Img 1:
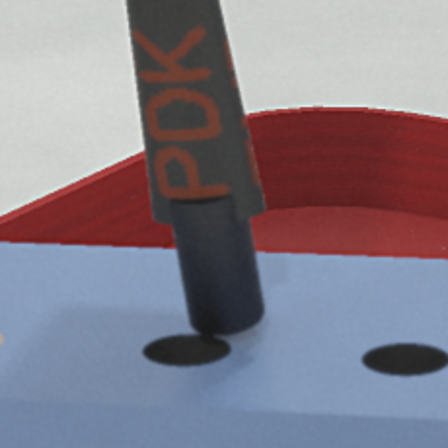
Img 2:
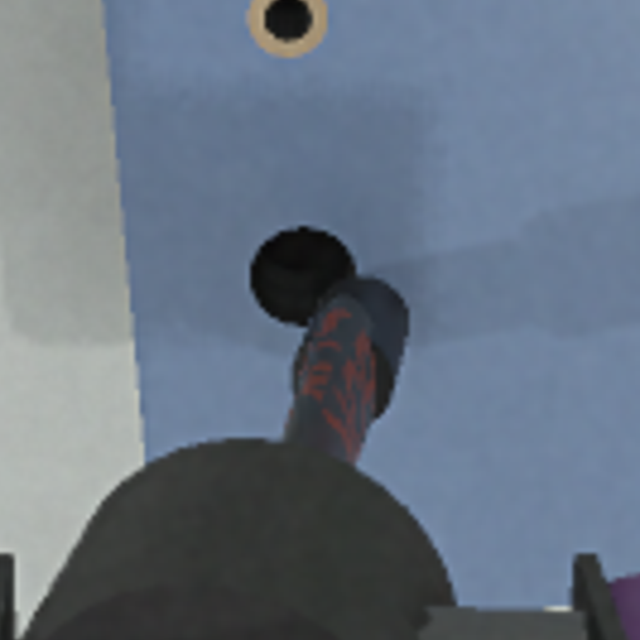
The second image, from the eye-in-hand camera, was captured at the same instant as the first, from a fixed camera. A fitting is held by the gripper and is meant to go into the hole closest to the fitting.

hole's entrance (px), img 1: [186, 350]
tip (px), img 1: [227, 318]
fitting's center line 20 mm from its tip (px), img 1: [197, 145]
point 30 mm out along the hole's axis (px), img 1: [179, 69]
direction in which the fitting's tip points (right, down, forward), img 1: [0.13, 0.92, 0.37]
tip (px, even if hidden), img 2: [362, 319]
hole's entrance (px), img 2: [303, 277]
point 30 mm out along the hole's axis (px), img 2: [306, 443]
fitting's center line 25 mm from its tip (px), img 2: [326, 427]
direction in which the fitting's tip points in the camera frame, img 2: [0.19, -0.24, 0.95]
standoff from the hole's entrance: 0.002 m
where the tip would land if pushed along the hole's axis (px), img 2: [362, 311]
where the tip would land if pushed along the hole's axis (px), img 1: [227, 334]

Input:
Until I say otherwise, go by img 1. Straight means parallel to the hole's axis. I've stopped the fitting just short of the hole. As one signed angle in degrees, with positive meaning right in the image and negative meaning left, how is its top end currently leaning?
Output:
-8°

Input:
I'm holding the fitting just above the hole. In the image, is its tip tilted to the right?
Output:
Yes

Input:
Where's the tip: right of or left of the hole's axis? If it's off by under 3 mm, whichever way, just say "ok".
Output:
right

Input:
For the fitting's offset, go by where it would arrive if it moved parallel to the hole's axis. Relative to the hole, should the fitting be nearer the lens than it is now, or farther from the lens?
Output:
Nearer

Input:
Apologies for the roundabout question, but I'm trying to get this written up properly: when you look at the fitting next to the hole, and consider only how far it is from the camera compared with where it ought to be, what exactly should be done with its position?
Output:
Move it closer to the camera

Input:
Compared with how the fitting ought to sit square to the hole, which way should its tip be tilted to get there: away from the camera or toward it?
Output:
Toward it

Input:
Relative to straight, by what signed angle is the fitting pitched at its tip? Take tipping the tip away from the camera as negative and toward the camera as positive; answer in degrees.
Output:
-7°

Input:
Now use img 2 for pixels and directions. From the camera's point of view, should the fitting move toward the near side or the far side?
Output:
Toward the near side.

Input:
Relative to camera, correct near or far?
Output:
Near
